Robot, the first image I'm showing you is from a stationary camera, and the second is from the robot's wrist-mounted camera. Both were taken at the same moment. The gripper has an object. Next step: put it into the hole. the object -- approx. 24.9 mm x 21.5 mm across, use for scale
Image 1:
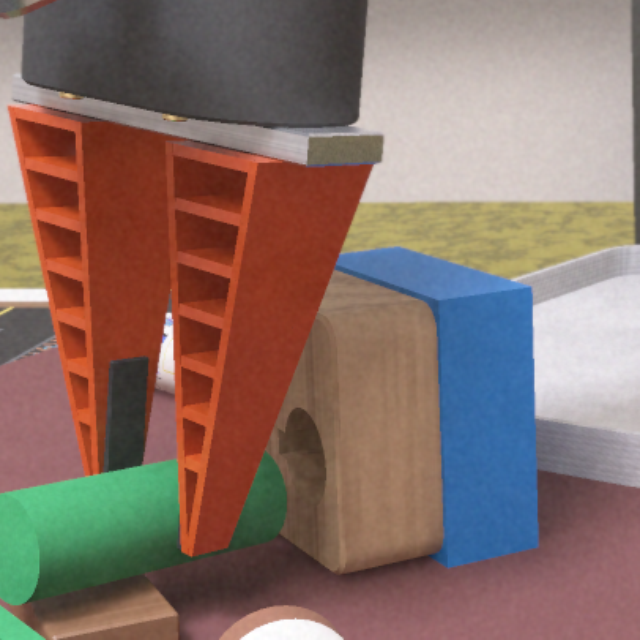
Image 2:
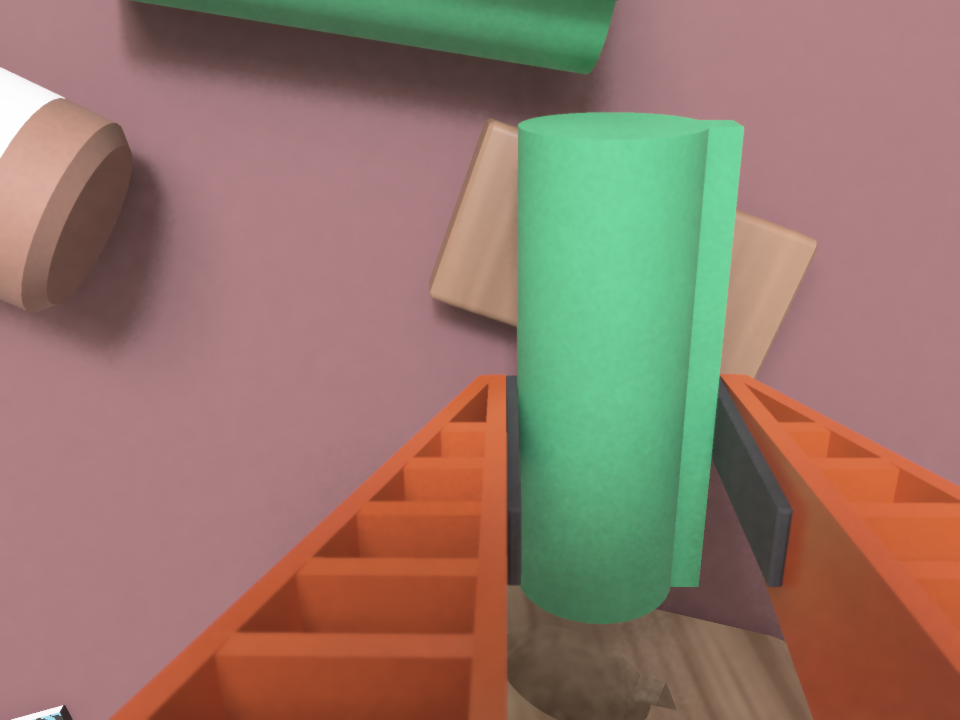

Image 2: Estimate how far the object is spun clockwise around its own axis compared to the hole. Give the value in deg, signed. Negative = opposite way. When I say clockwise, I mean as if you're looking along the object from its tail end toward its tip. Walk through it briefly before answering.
Across its tip, its midline runs from x=504, y=573 to x=682, y=574
Matched to the hole, that would run from x=504, y=577 to x=680, y=570
So it's rolled about 4° clockwise
=> 4

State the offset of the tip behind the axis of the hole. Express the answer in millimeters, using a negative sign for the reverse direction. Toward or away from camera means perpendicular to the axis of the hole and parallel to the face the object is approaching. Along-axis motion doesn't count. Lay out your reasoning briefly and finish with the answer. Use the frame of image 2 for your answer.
Image 2: tip at x=592, y=573, hole at x=574, y=674
Image 1: tip at x=254, y=494, hole at x=304, y=457
Let g be the gap along the axis, d the offset away from image 2's camera, and s the offset to the right in image 2
s ≈ -2.5 mm
In image 2 it looks 13.5 mm out along the axis: 0.84 g + 0.54 d + 0.01 s = 13.5
In image 1 it looks 5.9 mm across the axis (down is positive): 0.77 d - 0.63 s = 5.9
Solving: g = 12.5 mm, d = 5.6 mm
=> 5.6

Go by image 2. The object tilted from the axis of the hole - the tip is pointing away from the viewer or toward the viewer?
away

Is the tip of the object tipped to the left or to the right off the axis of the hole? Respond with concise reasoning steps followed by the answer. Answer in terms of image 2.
Tip at x=592, y=573
50 mm back along its center line: x=608, y=225
If it were straight, that would be at x=720, y=233
The difference has a component of 103.8 px to the left
At about 8.28 px/mm, that's 103.8 / 8.28 = 12.5 mm
Its tail end leans asin(12.5 / 50) = 14° that way, so its tip points to the right
=> right
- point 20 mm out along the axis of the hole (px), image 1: x=220, y=472
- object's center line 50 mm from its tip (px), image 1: x=60, y=537
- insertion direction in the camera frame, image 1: [0.88, -0.10, 0.46]
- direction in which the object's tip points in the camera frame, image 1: [0.70, -0.05, 0.72]
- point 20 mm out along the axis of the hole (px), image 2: x=621, y=550
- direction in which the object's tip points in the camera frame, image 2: [0.02, 0.92, 0.39]
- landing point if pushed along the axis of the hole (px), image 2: x=565, y=647
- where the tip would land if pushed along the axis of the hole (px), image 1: x=306, y=483

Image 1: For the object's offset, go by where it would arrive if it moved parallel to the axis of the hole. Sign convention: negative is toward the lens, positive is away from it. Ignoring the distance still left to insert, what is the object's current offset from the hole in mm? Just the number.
1.6

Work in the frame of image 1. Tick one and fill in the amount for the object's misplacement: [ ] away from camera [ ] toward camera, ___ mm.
Away from camera, 1.6 mm
